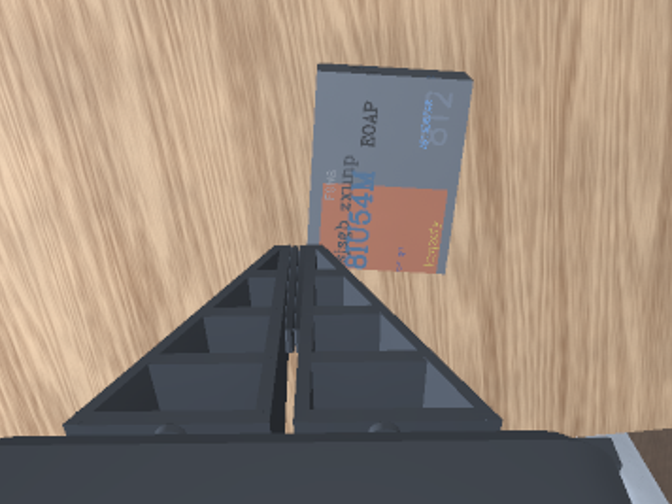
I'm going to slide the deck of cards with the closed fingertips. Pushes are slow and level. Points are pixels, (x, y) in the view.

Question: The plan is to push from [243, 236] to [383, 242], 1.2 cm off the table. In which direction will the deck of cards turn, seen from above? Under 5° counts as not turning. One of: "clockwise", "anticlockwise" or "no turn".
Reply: anticlockwise
